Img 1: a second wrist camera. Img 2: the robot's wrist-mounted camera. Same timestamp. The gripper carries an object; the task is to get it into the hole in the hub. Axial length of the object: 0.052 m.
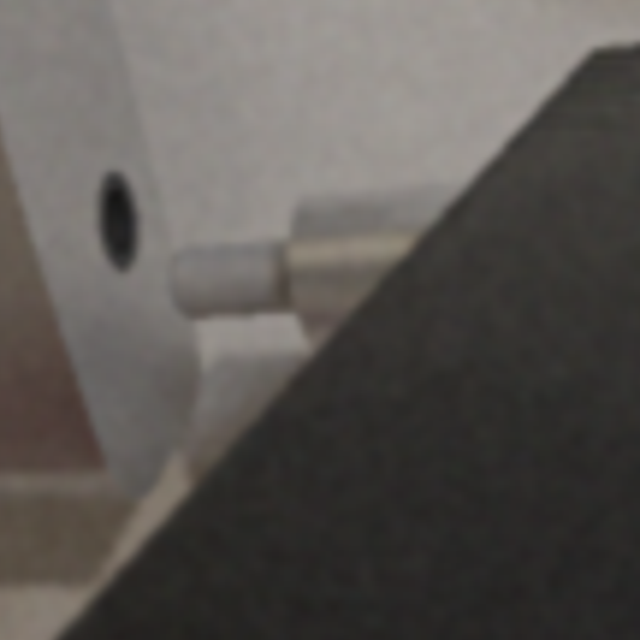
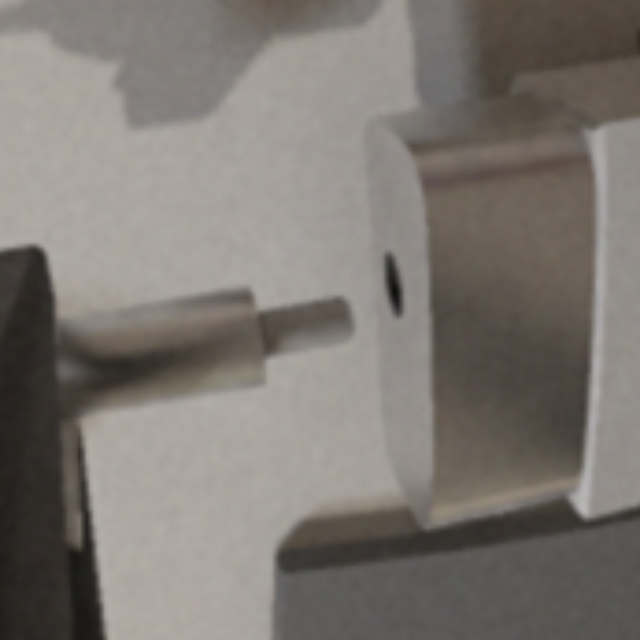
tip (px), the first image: (177, 283)
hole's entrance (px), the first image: (118, 221)
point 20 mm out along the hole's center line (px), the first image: (351, 200)
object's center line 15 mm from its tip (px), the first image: (366, 269)
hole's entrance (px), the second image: (393, 285)
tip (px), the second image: (350, 318)
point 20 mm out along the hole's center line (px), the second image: (235, 313)
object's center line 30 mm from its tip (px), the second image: (89, 363)
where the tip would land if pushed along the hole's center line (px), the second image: (415, 306)
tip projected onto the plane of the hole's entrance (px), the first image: (84, 290)
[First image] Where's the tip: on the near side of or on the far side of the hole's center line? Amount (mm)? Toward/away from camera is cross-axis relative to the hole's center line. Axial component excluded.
near side, 7.7 mm
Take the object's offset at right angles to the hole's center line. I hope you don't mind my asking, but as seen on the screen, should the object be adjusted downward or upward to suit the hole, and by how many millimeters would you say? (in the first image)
Upward, 5.2 mm
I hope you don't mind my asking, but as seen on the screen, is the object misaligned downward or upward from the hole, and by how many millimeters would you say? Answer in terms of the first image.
Downward, 5.2 mm
